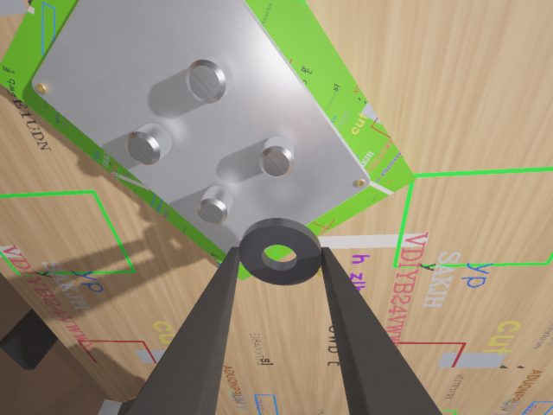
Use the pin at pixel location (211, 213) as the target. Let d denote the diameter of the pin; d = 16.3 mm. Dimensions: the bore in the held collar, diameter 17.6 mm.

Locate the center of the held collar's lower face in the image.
(280, 249)
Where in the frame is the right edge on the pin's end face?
(222, 216)
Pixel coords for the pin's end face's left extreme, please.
(199, 210)
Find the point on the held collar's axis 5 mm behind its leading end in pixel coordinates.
(279, 256)
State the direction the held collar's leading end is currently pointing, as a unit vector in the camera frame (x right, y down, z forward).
[0.13, -0.57, 0.81]
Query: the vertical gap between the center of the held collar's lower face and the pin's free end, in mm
11.0
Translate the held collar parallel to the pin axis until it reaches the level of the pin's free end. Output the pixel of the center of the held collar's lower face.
(281, 236)
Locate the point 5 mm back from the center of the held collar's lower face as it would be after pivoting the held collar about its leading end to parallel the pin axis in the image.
(280, 256)
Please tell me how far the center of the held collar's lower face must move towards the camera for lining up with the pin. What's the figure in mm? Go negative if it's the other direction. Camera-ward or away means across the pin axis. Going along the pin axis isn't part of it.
3.4
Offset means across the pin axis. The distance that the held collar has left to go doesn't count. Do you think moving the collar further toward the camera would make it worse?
No
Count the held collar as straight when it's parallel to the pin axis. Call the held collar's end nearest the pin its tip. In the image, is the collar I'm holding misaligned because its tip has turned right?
Yes
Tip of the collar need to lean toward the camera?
No
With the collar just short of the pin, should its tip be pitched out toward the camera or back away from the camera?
Back away from the camera
